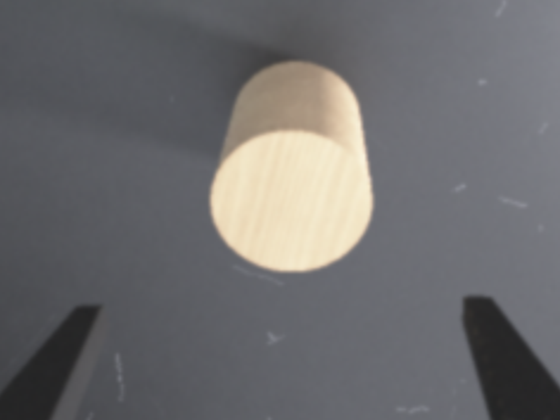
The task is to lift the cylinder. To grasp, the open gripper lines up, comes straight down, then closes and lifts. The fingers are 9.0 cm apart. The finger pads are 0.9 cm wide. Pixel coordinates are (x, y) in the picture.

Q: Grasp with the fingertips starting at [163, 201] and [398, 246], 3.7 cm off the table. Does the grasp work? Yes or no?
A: No
